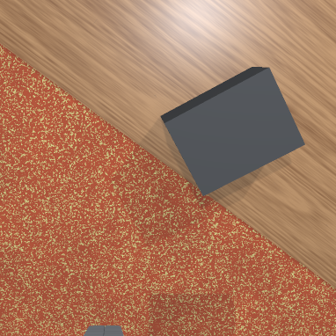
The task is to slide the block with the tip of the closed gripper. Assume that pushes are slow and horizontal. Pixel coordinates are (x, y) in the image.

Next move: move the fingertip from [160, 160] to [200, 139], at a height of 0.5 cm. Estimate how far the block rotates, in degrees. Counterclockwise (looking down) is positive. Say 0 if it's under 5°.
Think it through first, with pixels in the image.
In the image, it goes mostly right.
The center of mass is at [228, 129]. Projected to the push's height, it's at [223, 126].
The push's line passes through the center of mass.
Pushing right, through the center of mass, slides it with almost no turn.
Answer: 0
